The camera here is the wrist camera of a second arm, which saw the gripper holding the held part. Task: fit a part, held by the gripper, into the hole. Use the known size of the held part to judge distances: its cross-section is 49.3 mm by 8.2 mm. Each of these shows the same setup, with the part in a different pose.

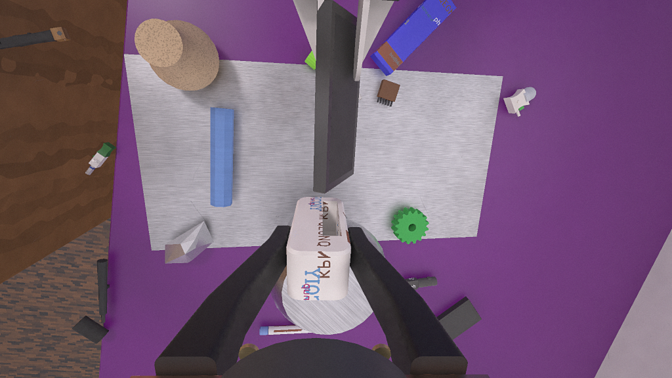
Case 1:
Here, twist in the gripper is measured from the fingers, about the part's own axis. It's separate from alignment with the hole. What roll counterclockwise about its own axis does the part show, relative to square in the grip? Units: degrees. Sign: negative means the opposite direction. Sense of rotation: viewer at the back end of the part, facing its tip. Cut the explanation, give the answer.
-25

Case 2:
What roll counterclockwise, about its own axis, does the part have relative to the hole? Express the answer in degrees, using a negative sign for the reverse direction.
-25
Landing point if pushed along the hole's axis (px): (334, 202)

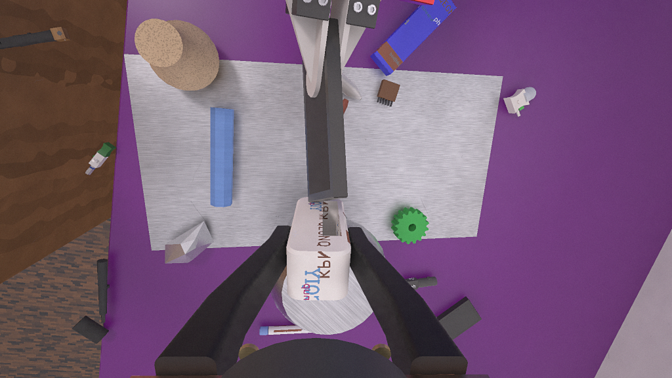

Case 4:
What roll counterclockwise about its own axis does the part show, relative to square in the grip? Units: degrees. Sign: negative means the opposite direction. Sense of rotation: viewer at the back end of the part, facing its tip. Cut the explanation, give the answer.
0

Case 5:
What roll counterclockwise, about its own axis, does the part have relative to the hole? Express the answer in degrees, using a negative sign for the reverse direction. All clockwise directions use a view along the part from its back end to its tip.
+19
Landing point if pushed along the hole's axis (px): (325, 215)

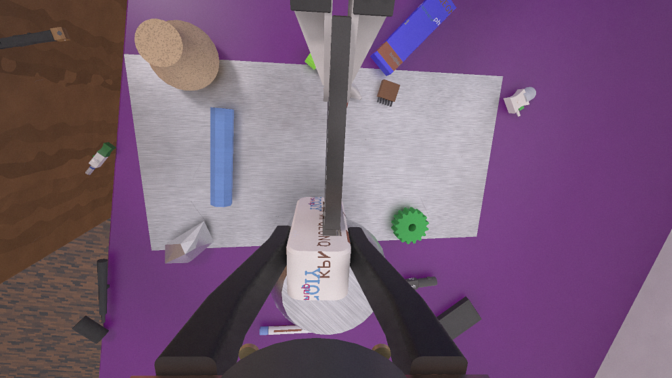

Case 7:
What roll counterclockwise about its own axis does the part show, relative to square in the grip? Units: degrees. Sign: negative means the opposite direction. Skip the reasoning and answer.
0

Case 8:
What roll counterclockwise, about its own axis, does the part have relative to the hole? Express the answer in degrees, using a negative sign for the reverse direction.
0
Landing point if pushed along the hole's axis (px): (330, 216)

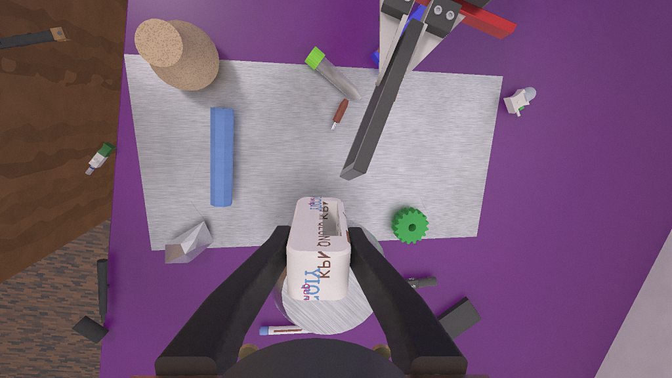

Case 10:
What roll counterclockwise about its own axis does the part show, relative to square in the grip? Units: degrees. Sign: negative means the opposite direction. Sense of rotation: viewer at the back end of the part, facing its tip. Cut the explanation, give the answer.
+4

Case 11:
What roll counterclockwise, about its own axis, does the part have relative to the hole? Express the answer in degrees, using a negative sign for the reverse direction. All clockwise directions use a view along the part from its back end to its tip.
+1
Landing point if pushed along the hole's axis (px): (348, 205)

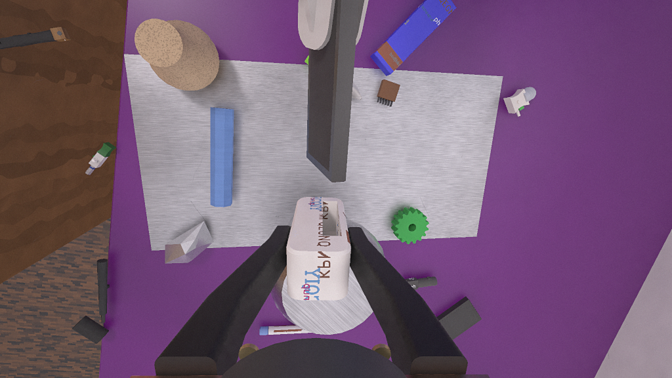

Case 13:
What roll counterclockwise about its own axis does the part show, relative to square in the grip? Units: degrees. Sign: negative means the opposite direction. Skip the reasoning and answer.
-24

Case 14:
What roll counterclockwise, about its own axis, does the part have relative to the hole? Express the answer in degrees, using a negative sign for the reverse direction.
+18
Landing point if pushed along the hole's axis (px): (322, 211)

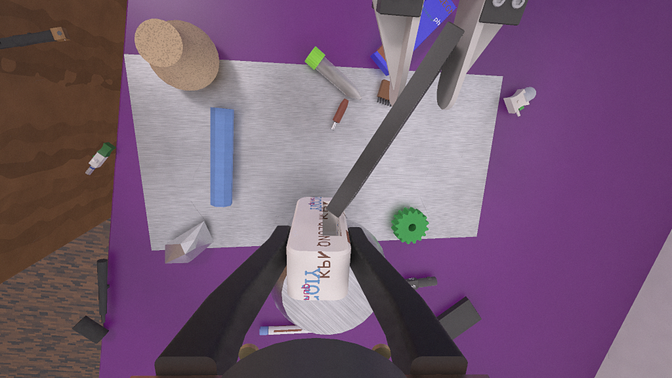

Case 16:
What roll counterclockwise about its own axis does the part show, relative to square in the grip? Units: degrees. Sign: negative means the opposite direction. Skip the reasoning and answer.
-18

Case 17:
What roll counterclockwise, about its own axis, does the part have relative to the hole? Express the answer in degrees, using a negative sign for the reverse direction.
-18
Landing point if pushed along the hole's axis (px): (340, 219)

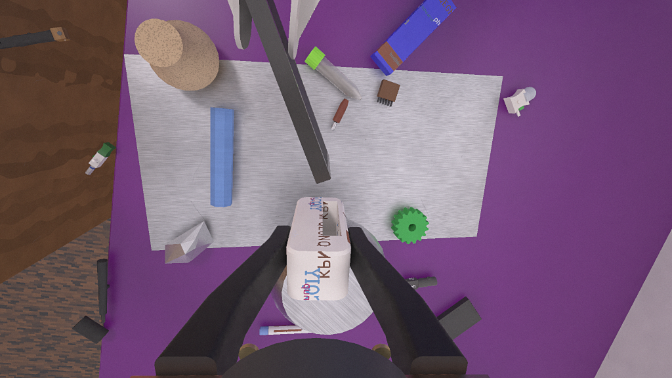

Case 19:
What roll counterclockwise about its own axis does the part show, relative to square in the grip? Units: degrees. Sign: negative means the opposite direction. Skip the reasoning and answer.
+1

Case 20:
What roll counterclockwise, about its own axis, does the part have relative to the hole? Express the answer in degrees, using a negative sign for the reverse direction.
0
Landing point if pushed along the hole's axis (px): (322, 212)
